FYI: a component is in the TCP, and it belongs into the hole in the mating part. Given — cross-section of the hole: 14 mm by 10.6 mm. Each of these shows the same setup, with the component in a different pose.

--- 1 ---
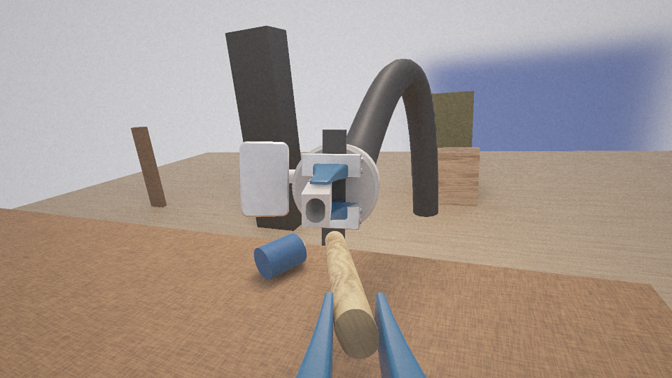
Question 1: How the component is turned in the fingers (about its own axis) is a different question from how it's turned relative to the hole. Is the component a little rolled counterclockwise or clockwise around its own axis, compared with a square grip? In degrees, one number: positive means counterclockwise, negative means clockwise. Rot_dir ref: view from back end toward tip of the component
25.9
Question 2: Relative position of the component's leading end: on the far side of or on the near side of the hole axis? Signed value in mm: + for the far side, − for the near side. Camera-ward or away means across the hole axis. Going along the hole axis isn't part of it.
13
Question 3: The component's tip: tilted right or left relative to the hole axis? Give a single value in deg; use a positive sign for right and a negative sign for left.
-3.1
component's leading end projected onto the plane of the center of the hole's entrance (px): (336,236)

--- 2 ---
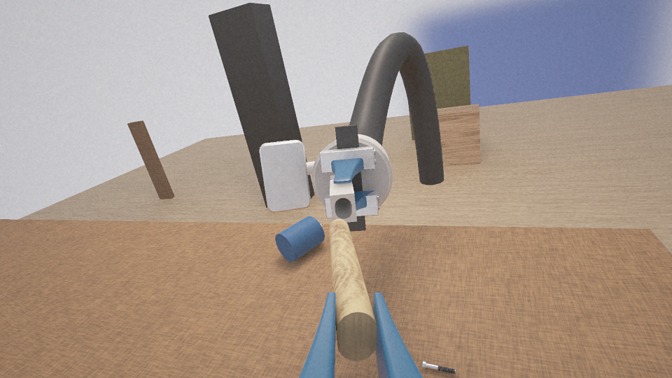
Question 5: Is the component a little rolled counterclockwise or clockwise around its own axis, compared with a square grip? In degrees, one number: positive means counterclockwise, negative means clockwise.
0.2
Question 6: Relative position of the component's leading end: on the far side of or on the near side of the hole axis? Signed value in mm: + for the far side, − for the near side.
-1
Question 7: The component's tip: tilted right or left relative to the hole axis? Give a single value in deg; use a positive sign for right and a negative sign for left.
-2.4
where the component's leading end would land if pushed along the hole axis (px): (338,208)

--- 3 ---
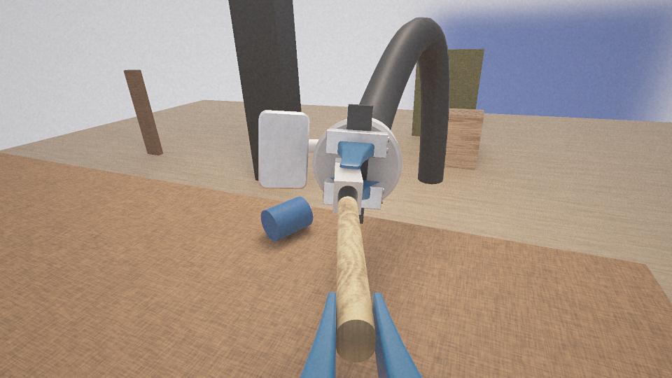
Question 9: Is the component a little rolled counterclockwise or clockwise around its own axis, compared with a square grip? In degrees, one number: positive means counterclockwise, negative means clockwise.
0.0
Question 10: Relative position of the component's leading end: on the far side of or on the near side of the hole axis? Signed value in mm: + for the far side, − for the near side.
2
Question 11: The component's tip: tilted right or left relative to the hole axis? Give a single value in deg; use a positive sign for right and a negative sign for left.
-0.1
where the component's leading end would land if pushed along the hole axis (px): (347,201)

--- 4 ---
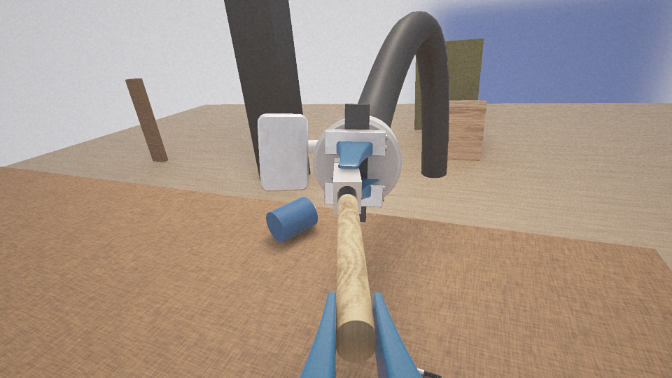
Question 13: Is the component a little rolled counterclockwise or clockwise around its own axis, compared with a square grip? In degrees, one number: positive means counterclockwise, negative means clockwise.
0.0
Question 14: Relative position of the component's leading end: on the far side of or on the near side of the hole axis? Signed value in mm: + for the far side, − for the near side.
0
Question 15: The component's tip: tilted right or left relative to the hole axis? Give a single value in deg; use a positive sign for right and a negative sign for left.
0.0
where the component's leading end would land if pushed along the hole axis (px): (347,198)

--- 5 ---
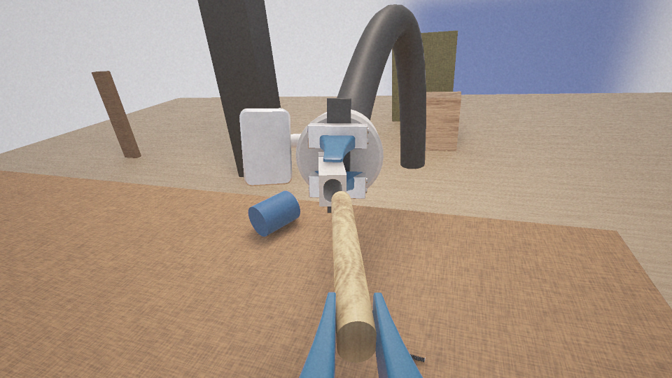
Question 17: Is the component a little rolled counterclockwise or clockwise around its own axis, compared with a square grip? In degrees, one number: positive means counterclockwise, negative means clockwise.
0.0
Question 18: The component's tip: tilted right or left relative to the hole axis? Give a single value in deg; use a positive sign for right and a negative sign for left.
1.5
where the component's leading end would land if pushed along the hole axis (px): (338,190)

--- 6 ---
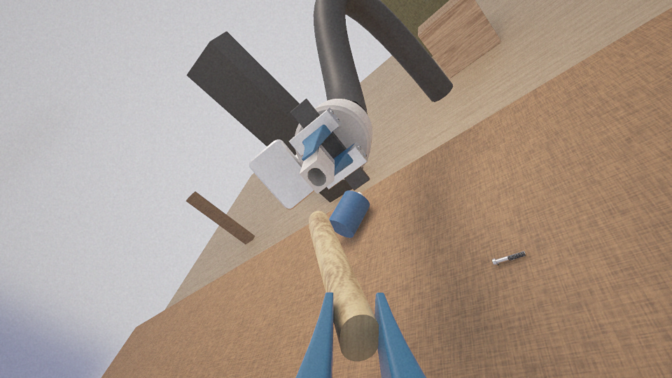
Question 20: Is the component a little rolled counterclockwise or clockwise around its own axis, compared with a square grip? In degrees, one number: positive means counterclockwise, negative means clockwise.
0.7
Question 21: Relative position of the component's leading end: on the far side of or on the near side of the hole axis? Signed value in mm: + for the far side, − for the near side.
5
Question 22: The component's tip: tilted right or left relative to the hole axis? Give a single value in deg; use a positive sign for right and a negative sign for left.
-8.1
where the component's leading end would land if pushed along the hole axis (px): (322,184)

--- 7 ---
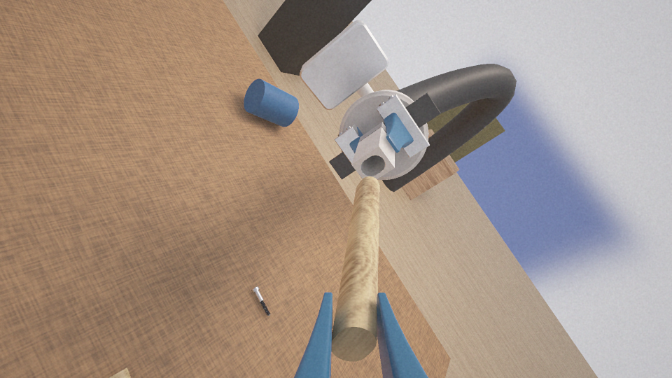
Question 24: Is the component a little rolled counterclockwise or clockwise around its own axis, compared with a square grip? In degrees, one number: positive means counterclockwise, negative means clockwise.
-30.2
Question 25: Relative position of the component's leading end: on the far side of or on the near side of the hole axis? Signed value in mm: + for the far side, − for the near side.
3
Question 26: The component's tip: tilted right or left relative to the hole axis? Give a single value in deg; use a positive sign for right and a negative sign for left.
-2.0
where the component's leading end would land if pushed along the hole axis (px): (370,170)

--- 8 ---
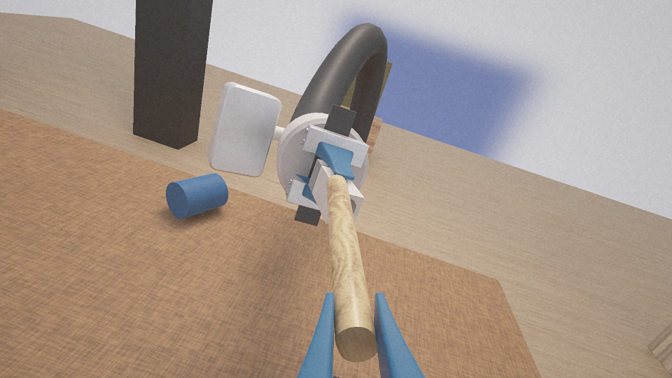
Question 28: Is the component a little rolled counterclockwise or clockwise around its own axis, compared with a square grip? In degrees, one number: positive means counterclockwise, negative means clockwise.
16.9
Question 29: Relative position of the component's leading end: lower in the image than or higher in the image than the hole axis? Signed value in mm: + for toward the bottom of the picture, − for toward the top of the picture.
-15
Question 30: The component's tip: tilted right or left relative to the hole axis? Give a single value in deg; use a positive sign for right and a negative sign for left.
11.1
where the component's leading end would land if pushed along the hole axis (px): (336,185)
